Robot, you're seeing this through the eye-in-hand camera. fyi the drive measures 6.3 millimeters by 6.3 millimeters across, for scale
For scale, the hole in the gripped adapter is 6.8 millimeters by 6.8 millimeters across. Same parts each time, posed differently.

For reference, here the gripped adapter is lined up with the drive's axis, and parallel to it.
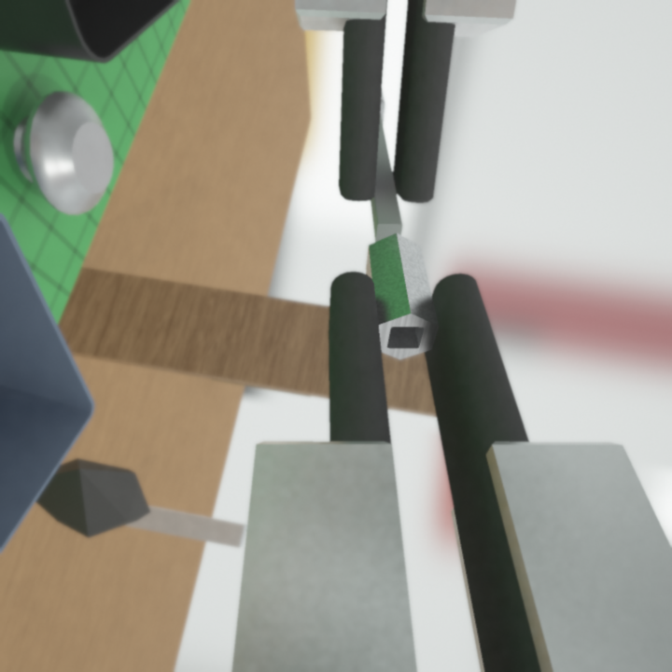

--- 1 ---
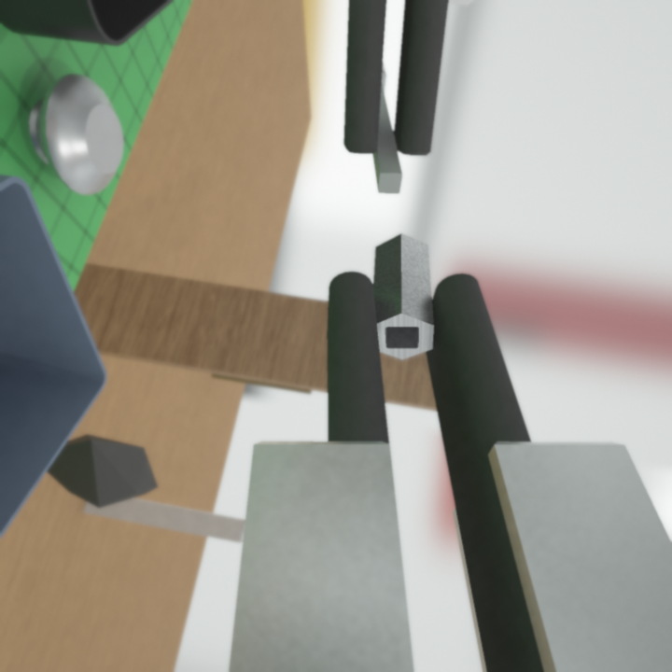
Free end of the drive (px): (390, 183)
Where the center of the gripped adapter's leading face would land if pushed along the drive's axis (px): (390, 191)
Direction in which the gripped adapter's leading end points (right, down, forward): [0.09, -0.75, 0.66]
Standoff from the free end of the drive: 29 mm

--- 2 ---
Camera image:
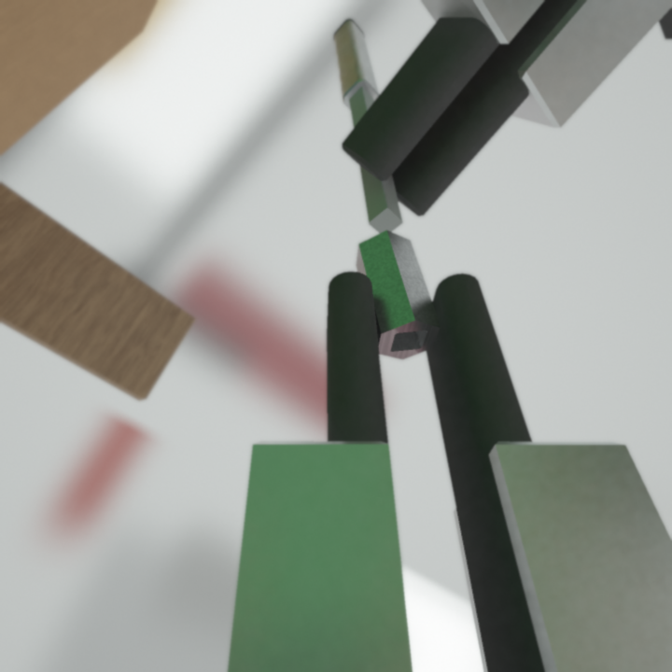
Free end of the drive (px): (385, 223)
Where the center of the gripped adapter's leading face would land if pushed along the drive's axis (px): (377, 227)
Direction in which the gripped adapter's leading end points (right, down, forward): [-0.15, -0.81, 0.57]
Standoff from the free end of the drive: 9 mm
